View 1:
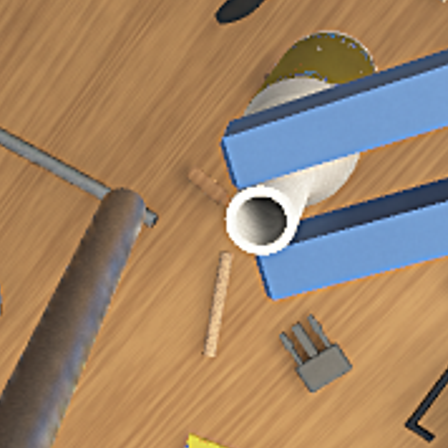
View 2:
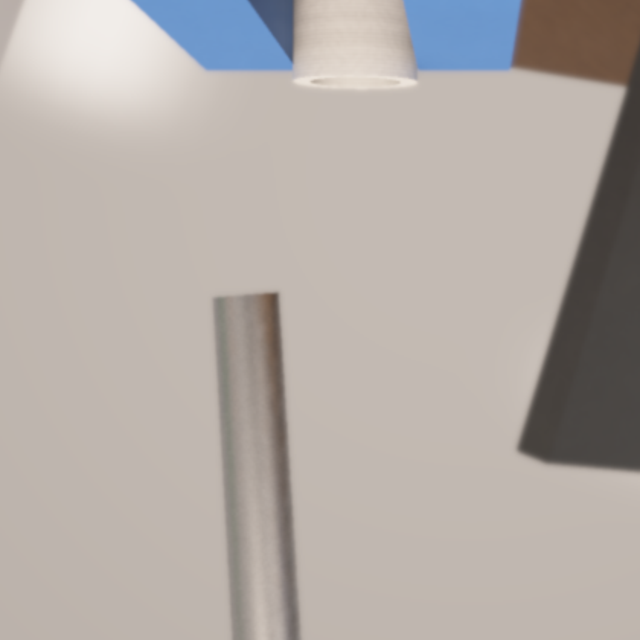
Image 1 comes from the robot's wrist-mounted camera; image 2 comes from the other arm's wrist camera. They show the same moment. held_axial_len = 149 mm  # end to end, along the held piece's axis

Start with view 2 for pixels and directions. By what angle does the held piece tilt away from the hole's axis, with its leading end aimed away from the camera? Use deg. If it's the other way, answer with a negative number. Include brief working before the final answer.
Leading end at [245, 294]
30 mm back along its center line: [258, 500]
If it were straight, that would be at [244, 497]
The difference has a component of 4.4 px towards the camera
At about 1.74 px/mm, that's 4.4 / 1.74 = 2.5 mm
Its back end leans asin(2.5 / 30) = 5° that way, so its leading end points away from the camera
So: 5
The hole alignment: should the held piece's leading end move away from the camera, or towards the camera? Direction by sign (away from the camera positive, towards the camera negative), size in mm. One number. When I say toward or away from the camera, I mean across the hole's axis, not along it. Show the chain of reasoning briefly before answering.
View 2: leading end at [245, 294], hole at [355, 82]
View 1: leading end at [122, 210], hole at [261, 221]
Let g be the gap along the axis, d the offset away from view 2's camera, and s the offset to the right in view 2
s ≈ -15.1 mm
In view 2 it looks 31.7 mm out along the axis: 0.99 g + 0.11 d + 0.01 s = 31.7
In view 1 it looks -27.1 mm across the axis (right is positive): -0.85 d + 0.52 s = -27.1
Solving: g = 29.7 mm, d = 22.6 mm
So: -22.6
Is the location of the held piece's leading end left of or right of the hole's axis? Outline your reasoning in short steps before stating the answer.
Leading end at [245, 294], hole at [355, 82]
Gap along the axis ≈ 29.5 mm
Pushed straight in, it lands at [247, 97]
Its miss has a component of 108.1 px left
Scale that way ≈ 7.18 px/mm
Offset = 108.1 / 7.18 = 15.1 mm
So: left
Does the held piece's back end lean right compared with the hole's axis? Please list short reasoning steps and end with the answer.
Leading end at [245, 294]
30 mm back along its center line: [258, 500]
If it were straight, that would be at [244, 497]
The difference has a component of 14.5 px right
At about 6.92 px/mm, that's 14.5 / 6.92 = 2.1 mm
Its back end leans asin(2.1 / 30) = 4° that way, so its leading end points left
So: yes
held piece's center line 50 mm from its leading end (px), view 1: [71, 322]
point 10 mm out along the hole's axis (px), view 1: [254, 235]
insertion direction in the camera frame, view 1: [0.32, -0.47, 0.82]
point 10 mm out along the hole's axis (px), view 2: [355, 157]
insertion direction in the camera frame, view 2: [0.00, -1.00, 0.03]
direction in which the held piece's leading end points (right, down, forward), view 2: [-0.08, -0.99, 0.10]
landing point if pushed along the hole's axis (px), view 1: [156, 169]
